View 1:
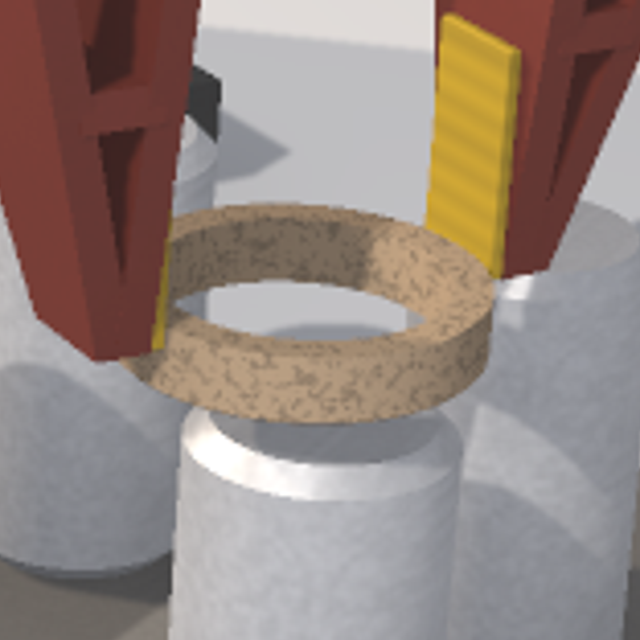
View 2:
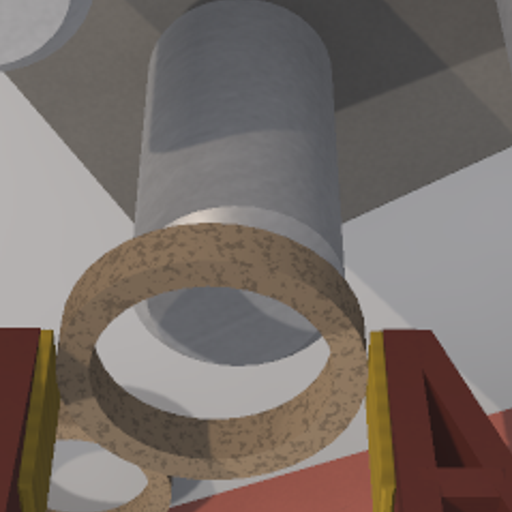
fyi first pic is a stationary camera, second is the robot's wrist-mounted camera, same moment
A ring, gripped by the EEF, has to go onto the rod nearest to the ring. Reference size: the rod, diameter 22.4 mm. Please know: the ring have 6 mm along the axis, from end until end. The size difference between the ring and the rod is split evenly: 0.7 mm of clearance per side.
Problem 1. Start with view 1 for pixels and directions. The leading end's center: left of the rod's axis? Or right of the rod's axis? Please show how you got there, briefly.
Leading end at [298, 342], rod at [324, 414]
Gap along the axis ≈ 6.2 mm
Pushed straight on, it lands at [292, 414]
Its miss has a component of 31.7 px left
Scale that way ≈ 12.66 px/mm
Offset = 31.7 / 12.66 = 2.5 mm
So: left

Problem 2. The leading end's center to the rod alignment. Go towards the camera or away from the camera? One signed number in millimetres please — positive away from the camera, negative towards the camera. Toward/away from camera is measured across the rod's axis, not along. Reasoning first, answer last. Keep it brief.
View 1: leading end at [298, 342], rod at [324, 414]
View 2: leading end at [213, 337], rod at [237, 302]
Let g be the gap along the axis, d the offset away from view 1's camera, and s the offset to the right in view 1
s ≈ -2.5 mm
In view 1 it looks 5.4 mm out along the axis: 0.9 g + 0.43 d = 5.4
In view 2 it looks 3.4 mm out along the axis: 0.68 g - 0.61 d + 0.41 s = 3.4
Solving: g = 6.2 mm, d = -0.4 mm
So: 0.4

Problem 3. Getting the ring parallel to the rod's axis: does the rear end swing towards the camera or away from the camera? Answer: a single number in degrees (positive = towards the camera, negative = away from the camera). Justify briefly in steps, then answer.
If it were straight, the ring would be seen about 66° from end-on
It's seen about 66° from end-on
Its rear end leans 66 - 66 = 0°
So: 0

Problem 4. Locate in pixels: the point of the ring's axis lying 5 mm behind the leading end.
[302, 284]

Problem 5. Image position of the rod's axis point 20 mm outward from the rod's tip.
[342, 179]

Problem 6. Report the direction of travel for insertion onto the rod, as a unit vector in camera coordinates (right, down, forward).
[-0.09, 0.95, 0.29]

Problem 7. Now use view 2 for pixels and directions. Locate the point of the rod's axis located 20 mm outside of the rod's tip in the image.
[235, 449]

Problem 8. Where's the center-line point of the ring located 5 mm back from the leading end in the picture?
[212, 373]

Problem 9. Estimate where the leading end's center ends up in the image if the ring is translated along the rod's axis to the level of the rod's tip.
[214, 294]
